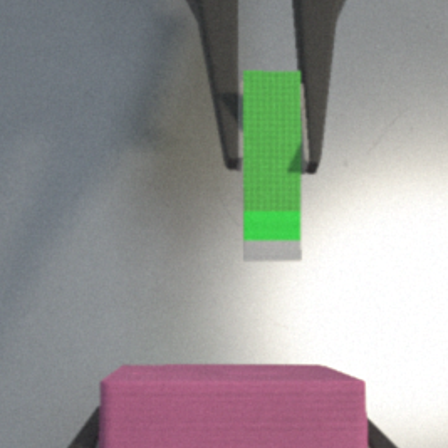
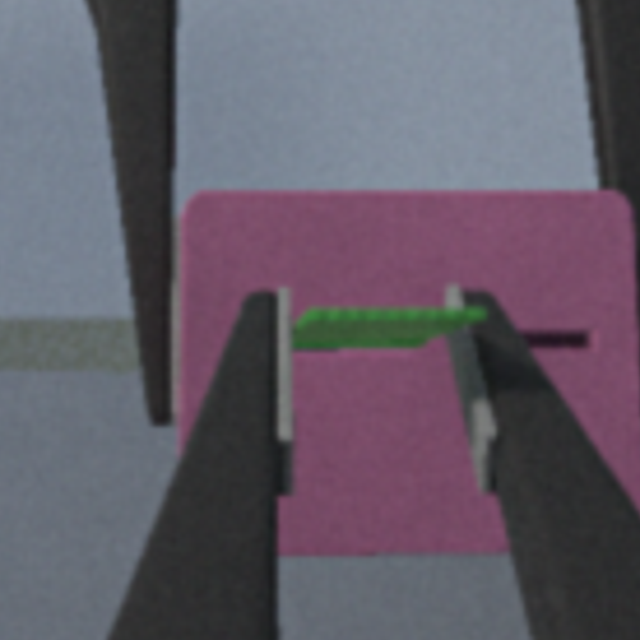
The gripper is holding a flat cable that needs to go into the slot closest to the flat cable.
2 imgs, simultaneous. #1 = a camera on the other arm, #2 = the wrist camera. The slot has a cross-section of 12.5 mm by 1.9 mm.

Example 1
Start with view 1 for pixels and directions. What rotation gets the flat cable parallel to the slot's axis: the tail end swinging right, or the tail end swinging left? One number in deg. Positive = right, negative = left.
0

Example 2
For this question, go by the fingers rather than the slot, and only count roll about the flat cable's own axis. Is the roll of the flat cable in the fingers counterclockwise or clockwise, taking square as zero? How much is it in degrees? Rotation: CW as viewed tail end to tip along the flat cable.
0 deg

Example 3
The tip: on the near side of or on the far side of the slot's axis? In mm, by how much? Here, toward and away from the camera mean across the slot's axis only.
far side, 1.0 mm

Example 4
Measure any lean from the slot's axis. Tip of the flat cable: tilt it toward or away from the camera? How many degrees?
Toward, 2°

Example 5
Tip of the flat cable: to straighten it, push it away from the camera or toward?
Toward
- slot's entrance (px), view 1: (260, 372)
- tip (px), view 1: (272, 260)
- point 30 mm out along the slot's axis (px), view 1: (259, 224)
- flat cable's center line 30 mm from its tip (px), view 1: (271, 114)
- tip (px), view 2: (344, 344)
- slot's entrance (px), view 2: (351, 341)
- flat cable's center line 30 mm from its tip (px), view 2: (382, 322)
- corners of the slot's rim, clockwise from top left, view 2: (290, 333), (411, 332), (412, 350), (290, 351)
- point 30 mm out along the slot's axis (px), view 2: (383, 333)
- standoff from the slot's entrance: 22.7 mm
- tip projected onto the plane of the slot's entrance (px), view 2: (325, 349)
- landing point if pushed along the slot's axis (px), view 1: (273, 372)

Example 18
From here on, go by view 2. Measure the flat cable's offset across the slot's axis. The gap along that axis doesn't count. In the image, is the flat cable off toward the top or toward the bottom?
Bottom

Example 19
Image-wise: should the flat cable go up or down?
Up
